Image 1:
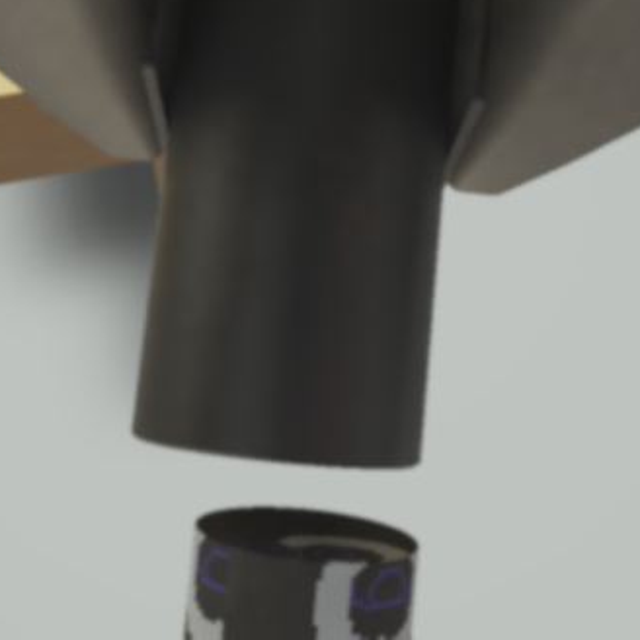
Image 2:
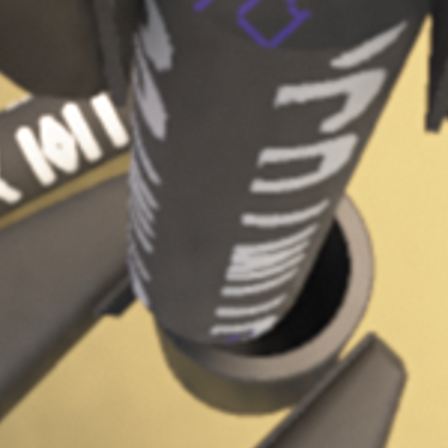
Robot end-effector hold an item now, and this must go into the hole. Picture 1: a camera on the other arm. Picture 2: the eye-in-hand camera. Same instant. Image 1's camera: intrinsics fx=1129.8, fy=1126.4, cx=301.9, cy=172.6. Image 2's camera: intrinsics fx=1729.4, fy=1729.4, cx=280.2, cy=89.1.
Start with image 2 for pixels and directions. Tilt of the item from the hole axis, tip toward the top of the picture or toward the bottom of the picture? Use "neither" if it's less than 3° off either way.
down
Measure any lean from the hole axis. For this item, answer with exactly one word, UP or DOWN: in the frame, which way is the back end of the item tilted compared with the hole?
UP
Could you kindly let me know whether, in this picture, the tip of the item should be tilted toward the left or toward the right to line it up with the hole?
The tip should be tilted toward the right.
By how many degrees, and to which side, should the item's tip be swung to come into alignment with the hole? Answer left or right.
3 degrees, right
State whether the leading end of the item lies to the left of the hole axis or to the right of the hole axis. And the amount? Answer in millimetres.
4.7 mm left
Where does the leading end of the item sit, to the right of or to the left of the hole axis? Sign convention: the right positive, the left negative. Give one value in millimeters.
-4.7
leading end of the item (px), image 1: (306, 532)
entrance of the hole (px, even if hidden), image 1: (275, 450)
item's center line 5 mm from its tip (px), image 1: (301, 591)
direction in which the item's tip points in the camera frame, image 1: [0.10, -0.99, 0.08]
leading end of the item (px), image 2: (216, 255)
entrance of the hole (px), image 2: (259, 265)
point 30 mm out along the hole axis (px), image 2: (267, 213)
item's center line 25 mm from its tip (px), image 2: (231, 193)
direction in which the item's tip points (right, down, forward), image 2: [-0.09, 0.32, 0.94]
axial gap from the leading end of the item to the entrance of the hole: 6.3 mm
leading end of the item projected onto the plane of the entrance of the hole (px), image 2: (216, 264)
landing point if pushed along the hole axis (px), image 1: (314, 457)
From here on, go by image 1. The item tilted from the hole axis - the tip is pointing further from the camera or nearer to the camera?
nearer
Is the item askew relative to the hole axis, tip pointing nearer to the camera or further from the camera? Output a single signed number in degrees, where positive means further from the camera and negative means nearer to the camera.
-5
